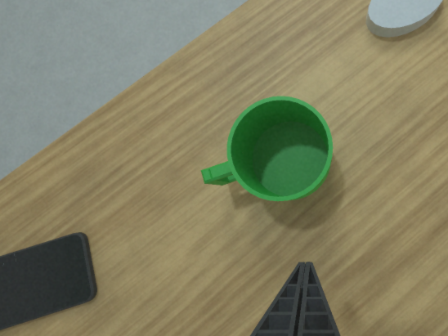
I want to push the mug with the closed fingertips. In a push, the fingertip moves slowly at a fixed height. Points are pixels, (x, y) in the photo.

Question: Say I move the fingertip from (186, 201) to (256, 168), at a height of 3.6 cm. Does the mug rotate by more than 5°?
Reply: No

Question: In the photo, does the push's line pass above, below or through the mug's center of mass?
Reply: Through it

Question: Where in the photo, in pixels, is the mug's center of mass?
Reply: (281, 156)

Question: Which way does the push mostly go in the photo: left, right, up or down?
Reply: right
